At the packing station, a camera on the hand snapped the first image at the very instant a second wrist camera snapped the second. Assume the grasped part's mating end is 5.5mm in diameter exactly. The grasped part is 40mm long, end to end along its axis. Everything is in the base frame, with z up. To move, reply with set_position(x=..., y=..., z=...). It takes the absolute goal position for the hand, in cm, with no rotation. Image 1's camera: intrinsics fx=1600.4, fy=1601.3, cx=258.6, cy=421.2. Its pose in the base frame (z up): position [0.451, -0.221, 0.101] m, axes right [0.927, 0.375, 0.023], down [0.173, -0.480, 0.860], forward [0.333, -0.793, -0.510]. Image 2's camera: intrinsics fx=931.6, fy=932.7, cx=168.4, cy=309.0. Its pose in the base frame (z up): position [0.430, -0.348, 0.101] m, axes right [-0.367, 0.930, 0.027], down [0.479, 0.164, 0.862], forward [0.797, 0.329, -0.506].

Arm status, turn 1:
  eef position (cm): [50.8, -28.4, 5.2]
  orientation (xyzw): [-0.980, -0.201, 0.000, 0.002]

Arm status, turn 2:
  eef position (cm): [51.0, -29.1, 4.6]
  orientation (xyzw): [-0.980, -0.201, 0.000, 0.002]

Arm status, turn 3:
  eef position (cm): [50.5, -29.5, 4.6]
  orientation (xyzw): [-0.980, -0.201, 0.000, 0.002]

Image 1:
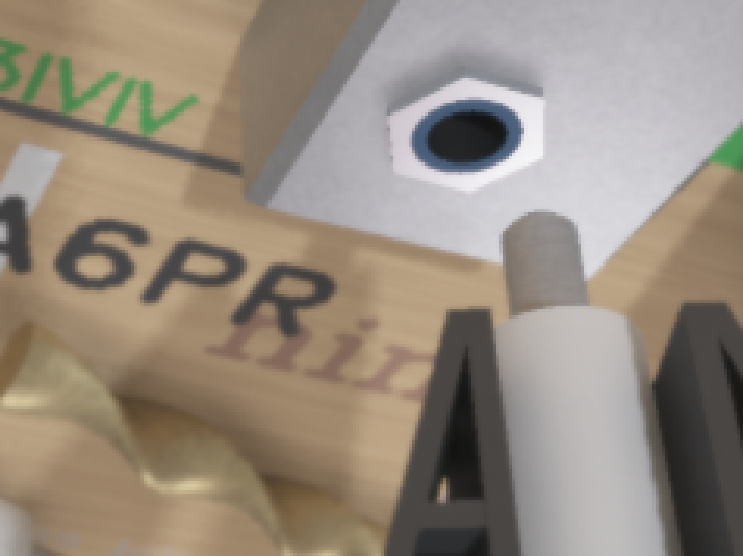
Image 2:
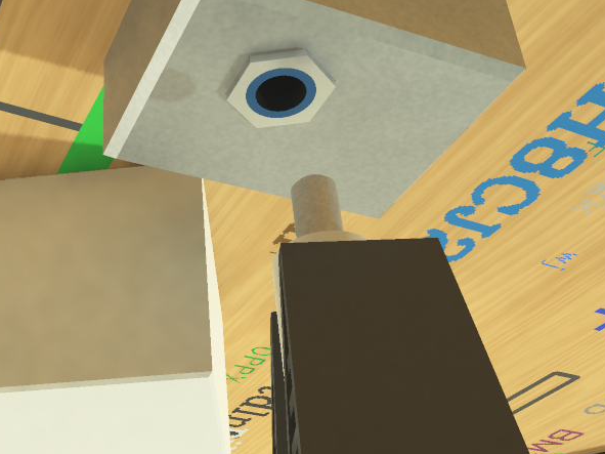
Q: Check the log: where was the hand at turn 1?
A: [50.8, -28.4, 5.2]
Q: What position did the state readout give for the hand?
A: [50.5, -29.5, 4.6]
